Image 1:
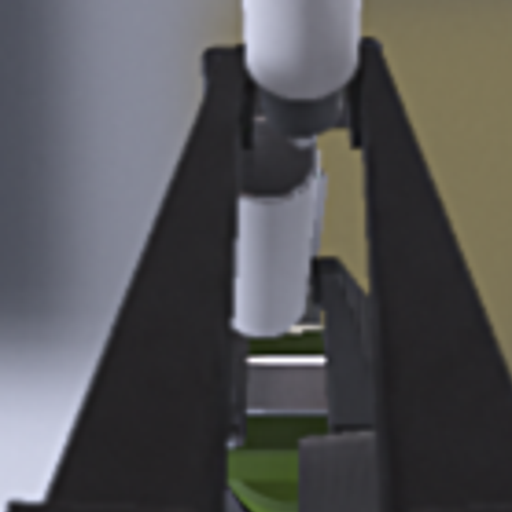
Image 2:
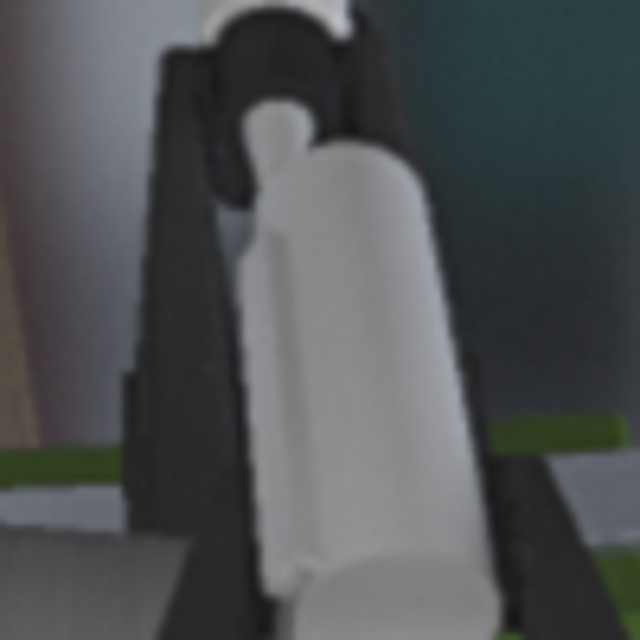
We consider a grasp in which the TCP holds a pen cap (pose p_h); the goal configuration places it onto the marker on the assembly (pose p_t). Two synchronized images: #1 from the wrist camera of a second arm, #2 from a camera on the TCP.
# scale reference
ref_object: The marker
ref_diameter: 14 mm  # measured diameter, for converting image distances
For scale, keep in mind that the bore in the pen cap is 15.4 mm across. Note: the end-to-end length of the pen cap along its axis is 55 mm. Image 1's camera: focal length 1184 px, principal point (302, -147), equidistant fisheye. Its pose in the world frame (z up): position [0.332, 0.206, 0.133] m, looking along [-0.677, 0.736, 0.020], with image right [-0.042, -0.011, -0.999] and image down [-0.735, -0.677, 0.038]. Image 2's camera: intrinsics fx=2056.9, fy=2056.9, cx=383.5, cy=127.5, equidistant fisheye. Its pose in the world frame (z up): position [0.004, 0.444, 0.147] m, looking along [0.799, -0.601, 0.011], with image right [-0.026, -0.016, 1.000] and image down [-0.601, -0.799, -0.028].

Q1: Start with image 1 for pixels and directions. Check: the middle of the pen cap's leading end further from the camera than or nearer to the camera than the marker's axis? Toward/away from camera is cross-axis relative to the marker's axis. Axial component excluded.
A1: Nearer
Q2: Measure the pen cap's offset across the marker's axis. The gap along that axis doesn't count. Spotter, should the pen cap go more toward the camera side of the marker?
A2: No
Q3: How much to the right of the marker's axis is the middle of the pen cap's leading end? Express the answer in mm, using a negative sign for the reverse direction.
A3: -5.9
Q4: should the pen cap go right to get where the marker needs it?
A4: yes
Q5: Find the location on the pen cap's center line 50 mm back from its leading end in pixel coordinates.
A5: (263, 288)
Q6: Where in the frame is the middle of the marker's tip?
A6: (302, 136)
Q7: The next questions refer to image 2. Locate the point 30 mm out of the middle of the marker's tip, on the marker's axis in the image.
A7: (289, 385)
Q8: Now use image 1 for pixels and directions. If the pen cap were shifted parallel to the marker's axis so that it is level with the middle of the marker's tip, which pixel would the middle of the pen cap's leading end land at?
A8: (266, 155)
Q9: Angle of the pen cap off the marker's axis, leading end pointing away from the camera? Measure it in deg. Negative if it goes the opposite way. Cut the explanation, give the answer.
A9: 0
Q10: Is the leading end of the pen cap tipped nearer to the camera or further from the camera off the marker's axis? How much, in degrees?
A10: 0°
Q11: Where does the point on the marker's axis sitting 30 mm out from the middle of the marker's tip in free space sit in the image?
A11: (302, 224)
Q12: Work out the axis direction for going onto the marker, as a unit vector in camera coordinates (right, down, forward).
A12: [0.00, -0.74, -0.68]
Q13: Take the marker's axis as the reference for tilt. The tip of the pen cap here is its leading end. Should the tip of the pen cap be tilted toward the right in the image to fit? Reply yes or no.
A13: no
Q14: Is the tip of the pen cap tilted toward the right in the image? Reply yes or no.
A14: yes
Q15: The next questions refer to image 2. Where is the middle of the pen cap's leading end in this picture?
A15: (338, 210)
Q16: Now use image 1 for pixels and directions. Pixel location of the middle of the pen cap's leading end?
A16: (266, 158)
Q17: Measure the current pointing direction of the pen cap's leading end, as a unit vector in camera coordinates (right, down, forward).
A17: [0.04, -0.73, -0.68]
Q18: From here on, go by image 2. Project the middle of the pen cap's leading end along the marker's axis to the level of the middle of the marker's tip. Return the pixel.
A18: (338, 204)
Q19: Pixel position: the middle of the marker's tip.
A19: (280, 180)
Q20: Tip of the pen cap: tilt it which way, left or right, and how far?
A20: 2° to the right
